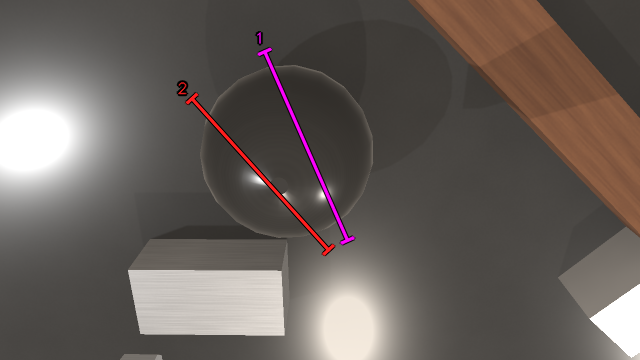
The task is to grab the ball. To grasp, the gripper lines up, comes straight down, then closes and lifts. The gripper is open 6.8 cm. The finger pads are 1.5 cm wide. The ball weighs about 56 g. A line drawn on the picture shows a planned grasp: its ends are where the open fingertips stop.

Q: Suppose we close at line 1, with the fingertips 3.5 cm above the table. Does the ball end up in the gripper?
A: Yes
